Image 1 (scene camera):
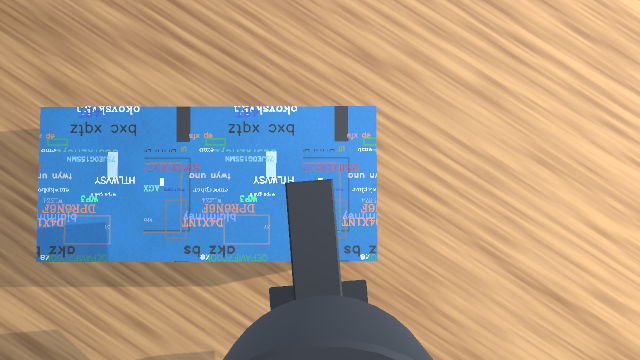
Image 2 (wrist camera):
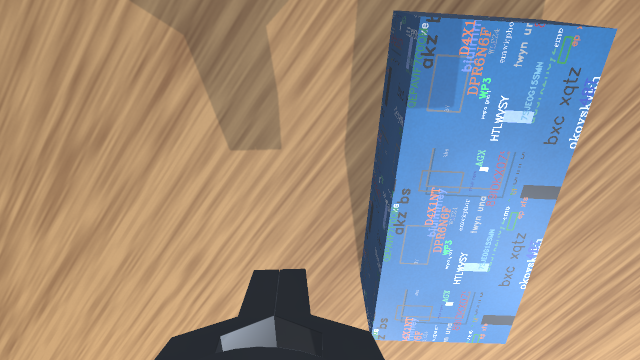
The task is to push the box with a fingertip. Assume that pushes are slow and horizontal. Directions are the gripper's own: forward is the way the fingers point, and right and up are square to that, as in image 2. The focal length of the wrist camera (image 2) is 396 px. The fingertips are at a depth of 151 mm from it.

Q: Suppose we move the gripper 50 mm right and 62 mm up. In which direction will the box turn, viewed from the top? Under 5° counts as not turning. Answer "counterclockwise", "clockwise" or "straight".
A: clockwise
